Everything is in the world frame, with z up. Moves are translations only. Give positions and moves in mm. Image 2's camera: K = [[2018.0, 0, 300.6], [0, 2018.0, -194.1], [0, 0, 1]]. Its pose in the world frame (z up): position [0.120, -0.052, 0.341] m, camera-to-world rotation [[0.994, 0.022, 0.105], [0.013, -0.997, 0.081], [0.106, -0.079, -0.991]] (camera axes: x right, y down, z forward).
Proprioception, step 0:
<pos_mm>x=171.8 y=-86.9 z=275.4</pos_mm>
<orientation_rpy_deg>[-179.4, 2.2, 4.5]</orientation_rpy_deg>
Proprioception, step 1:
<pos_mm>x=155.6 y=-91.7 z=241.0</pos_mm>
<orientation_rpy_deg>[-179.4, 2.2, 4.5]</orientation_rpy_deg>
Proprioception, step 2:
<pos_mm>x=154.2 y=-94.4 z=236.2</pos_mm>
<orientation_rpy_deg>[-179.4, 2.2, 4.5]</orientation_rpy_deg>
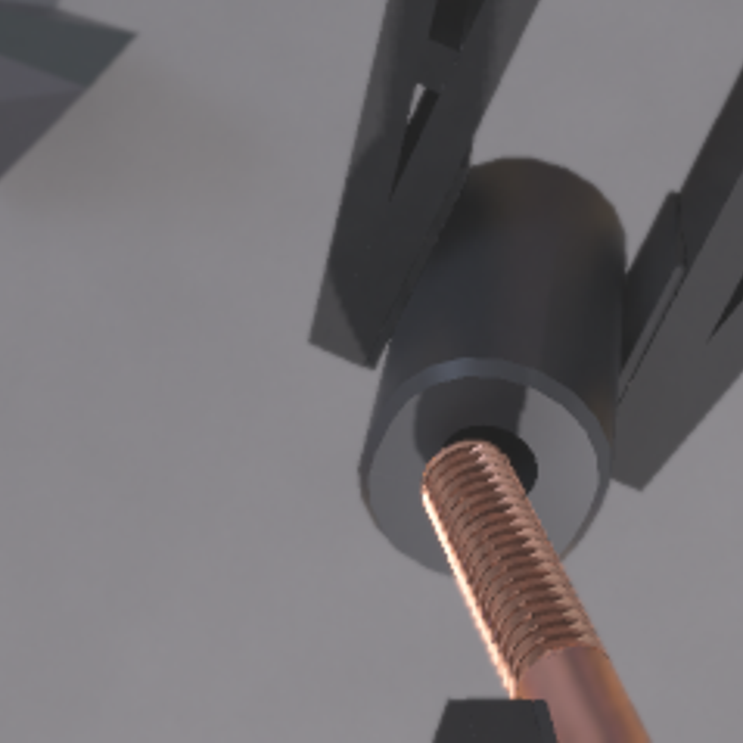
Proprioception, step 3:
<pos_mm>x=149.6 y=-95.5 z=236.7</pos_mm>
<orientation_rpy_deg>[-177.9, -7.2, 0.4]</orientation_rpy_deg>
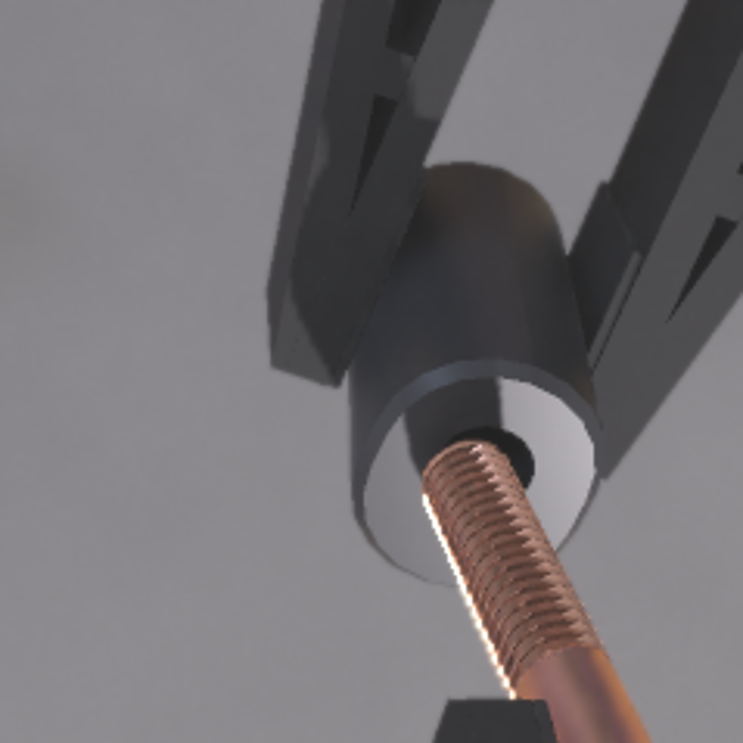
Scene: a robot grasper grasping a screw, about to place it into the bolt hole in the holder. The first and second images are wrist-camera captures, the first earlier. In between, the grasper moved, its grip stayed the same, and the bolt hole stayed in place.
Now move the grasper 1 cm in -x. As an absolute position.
x=139.6 y=-95.5 z=236.7
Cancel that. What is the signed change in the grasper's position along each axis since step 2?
x=-4.6 y=-1.1 z=0.5
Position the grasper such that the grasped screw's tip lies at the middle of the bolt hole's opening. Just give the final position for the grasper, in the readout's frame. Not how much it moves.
x=151.1 y=-95.1 z=236.1
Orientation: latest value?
[-177.9, -7.2, 0.4]
